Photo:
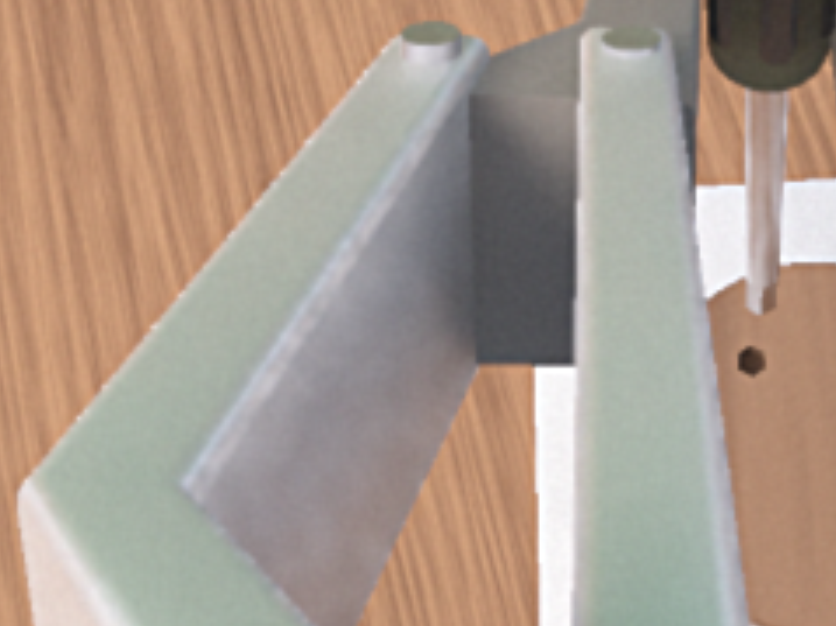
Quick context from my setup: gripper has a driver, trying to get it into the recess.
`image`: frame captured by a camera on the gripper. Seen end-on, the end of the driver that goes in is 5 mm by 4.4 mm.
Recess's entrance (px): [751, 361]
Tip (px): [761, 300]
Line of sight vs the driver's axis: 23°
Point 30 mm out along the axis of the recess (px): [757, 324]

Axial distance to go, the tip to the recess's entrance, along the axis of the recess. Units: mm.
Can't tell exactly from nearly end-on: probably 32 to 63 mm. A side view would settle it.
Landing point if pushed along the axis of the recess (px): [751, 356]

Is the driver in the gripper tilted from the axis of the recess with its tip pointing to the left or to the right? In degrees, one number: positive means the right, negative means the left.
1

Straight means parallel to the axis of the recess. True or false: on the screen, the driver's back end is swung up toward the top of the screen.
True
